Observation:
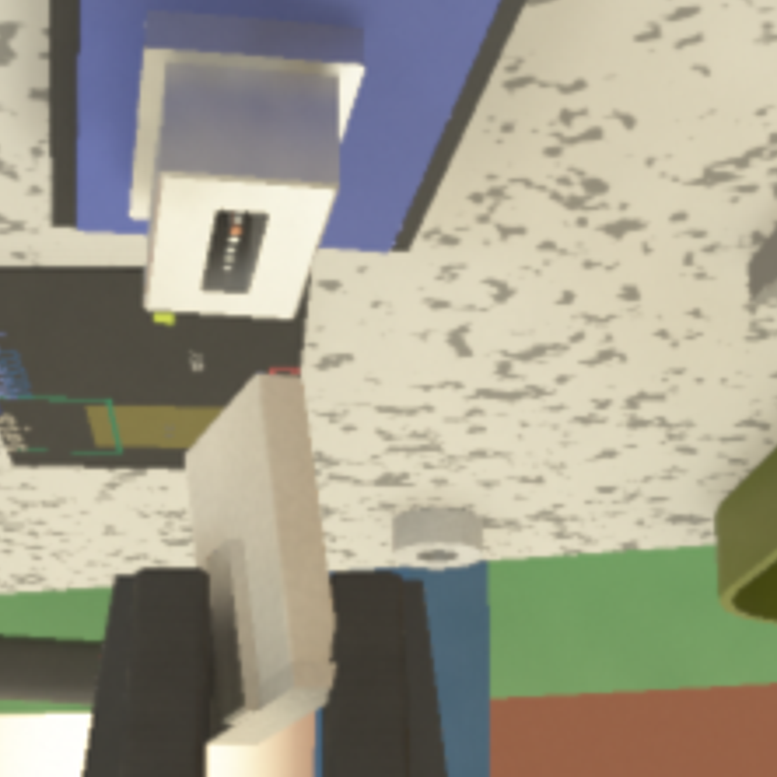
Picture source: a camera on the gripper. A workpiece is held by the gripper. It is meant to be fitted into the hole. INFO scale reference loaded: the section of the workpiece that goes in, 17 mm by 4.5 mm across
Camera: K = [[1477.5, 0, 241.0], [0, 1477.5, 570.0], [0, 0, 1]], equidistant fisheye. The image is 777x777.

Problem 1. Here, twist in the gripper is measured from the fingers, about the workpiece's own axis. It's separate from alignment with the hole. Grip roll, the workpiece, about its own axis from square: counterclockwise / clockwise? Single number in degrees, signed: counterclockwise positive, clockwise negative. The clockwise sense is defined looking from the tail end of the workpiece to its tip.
-24
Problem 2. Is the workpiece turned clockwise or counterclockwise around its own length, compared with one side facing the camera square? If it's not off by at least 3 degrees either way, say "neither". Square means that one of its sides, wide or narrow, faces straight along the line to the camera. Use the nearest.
Clockwise
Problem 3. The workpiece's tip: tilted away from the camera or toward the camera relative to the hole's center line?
Away
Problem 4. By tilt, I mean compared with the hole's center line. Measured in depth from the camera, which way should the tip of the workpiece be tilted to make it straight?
Toward the camera
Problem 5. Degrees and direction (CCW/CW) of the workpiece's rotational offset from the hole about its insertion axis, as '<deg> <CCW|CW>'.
17 CW
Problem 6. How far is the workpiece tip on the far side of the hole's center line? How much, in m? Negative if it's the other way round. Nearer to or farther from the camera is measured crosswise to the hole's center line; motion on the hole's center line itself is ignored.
-0.0040
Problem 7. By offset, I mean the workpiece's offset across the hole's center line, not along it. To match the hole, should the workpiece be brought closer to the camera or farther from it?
Farther
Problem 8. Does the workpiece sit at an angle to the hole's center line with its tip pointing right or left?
Left
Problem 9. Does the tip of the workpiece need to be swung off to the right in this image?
Yes.
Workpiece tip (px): (240, 416)
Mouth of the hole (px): (233, 254)
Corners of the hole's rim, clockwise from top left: (215, 208), (270, 212), (248, 294), (199, 291)
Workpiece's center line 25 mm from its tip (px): (271, 689)
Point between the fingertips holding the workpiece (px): (268, 614)
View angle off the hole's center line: 63 degrees
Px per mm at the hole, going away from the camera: 4.8
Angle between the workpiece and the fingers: 17 degrees
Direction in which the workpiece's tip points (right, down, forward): [-0.10, -0.94, 0.33]
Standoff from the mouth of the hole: 0.0182 m
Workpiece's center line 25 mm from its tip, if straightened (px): (233, 696)
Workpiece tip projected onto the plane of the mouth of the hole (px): (245, 235)
